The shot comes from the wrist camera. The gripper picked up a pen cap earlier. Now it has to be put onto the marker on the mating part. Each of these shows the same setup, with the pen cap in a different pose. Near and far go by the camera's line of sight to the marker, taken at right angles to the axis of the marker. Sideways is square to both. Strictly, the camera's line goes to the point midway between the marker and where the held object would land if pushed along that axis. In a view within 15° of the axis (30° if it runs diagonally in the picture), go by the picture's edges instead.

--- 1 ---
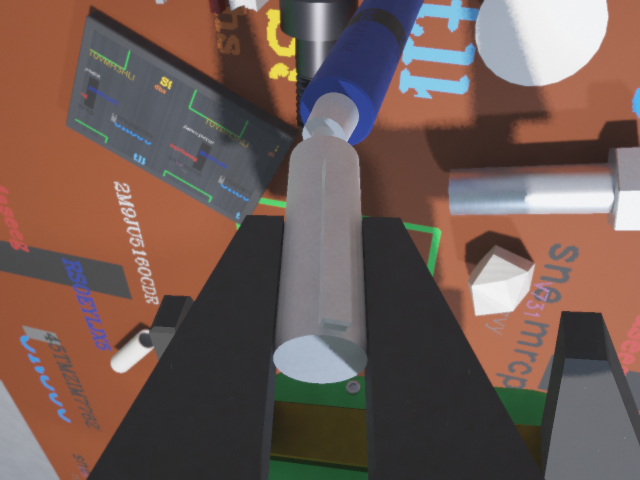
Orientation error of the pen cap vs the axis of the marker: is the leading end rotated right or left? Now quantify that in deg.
Left, 15.9 degrees
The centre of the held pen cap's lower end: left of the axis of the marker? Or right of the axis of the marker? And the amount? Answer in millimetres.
Right, 2.7 mm
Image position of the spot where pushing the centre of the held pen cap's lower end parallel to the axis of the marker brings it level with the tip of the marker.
(326, 157)
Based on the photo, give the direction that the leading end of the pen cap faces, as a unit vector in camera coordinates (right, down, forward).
[0.02, -0.73, 0.68]

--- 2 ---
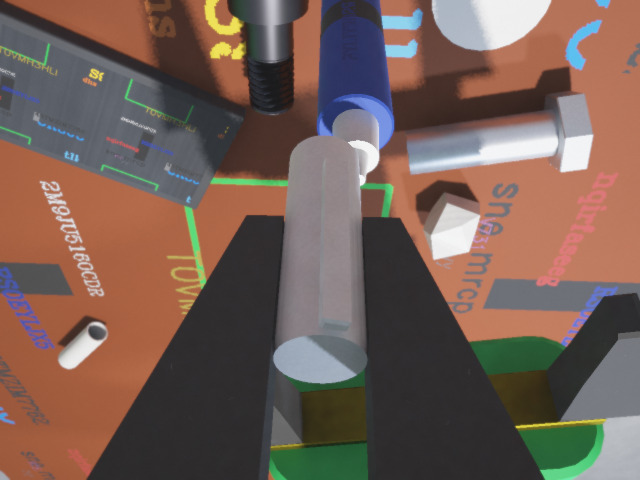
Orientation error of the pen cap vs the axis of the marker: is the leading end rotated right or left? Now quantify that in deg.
0.0 degrees
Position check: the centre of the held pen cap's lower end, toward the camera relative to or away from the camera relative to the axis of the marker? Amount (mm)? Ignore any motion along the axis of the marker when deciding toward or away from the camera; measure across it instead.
Toward, 5.7 mm
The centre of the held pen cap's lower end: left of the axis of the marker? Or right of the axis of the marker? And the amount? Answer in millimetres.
Left, 7.5 mm
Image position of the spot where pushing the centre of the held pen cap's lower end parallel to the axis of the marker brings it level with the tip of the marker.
(324, 161)
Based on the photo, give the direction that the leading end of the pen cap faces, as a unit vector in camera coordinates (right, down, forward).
[0.02, -0.73, 0.68]

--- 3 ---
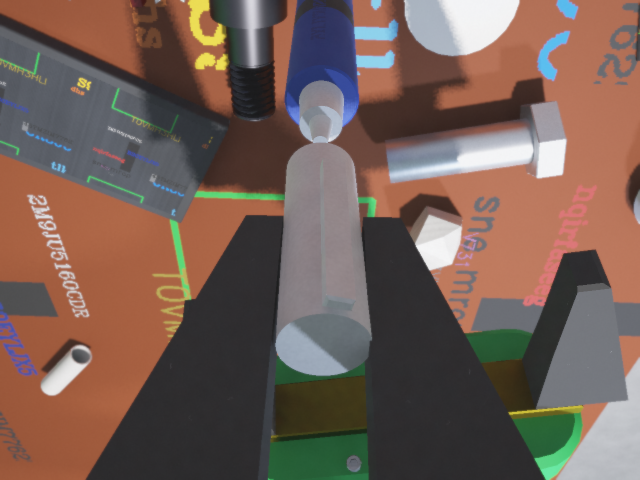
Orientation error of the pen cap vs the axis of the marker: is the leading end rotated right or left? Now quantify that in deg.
Left, 1.5 degrees
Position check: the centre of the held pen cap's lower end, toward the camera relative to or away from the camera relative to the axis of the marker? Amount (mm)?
Away, 1.7 mm
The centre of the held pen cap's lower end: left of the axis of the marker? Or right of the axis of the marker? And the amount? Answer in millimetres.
Right, 0.3 mm
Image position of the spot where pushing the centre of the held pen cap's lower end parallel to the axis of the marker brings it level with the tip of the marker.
(321, 148)
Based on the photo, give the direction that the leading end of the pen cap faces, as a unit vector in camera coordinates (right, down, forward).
[-0.01, -0.64, 0.77]

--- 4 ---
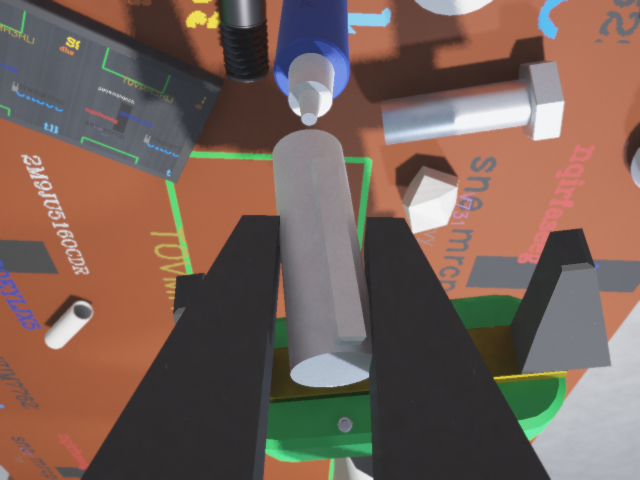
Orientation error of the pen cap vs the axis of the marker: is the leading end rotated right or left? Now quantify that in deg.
Left, 7.8 degrees
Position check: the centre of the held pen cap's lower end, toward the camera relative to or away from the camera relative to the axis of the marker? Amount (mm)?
Away, 0.1 mm
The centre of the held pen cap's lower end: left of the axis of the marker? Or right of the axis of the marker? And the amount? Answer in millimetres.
0.0 mm
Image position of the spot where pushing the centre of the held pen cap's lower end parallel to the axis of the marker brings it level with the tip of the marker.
(309, 119)
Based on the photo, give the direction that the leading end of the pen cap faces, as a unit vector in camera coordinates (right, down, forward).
[-0.11, -0.81, 0.57]

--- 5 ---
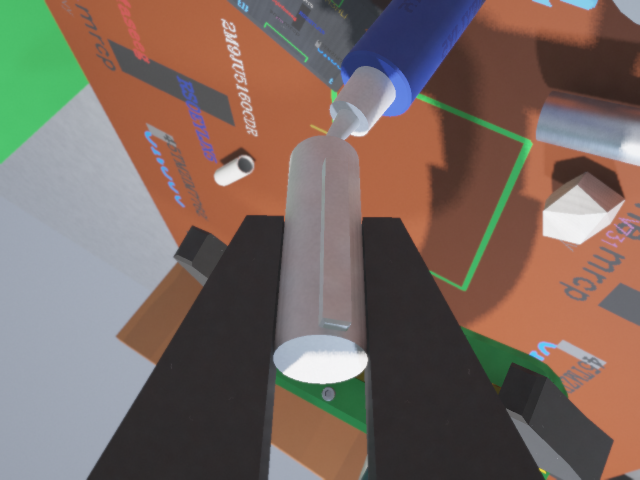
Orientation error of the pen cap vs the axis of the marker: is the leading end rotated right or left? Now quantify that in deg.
Left, 22.4 degrees
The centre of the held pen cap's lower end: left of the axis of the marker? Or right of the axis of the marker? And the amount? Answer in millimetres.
Right, 1.6 mm
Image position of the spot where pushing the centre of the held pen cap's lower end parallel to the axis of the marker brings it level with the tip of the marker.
(337, 145)
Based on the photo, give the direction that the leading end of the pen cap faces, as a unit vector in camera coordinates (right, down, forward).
[0.02, -0.73, 0.68]

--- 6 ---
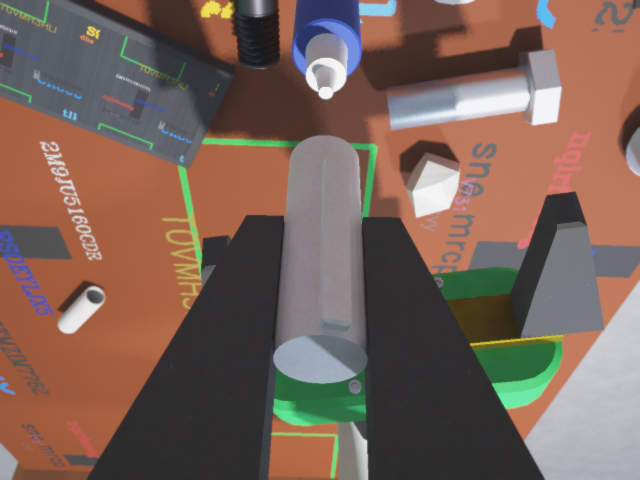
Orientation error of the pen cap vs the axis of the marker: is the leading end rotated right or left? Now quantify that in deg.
0.0 degrees
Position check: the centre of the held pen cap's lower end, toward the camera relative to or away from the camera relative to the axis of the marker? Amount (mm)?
0.0 mm
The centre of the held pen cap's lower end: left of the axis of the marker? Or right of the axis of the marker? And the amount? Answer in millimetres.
0.0 mm
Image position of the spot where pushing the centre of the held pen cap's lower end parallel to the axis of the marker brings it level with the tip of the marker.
(325, 92)
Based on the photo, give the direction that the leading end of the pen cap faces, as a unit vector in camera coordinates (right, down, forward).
[0.02, -0.73, 0.68]

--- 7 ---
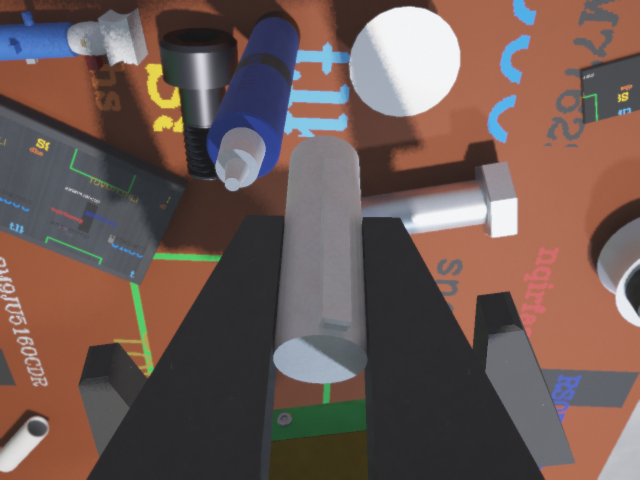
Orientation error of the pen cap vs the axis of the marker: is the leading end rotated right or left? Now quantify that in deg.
Left, 2.5 degrees
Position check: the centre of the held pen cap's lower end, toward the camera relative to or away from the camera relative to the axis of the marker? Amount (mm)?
Toward, 11.6 mm
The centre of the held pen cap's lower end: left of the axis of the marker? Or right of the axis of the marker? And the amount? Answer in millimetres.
Right, 19.9 mm
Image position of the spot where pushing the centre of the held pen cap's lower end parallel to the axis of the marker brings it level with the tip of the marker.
(324, 156)
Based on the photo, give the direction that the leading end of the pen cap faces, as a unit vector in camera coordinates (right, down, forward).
[0.02, -0.73, 0.68]

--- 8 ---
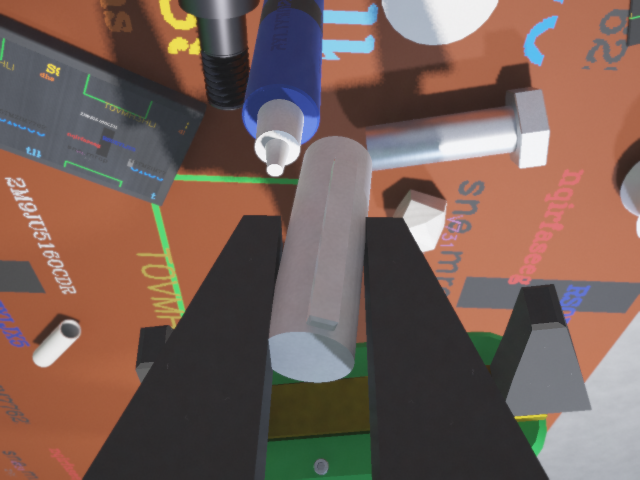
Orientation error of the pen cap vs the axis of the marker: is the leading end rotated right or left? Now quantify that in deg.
Right, 5.8 degrees
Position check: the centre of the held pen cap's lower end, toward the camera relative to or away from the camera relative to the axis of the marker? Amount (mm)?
Toward, 4.0 mm
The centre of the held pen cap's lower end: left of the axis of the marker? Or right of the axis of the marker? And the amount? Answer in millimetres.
Right, 14.1 mm
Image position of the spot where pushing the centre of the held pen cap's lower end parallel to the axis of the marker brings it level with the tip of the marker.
(337, 160)
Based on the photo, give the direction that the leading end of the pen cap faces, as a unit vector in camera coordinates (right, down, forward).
[0.12, -0.72, 0.68]
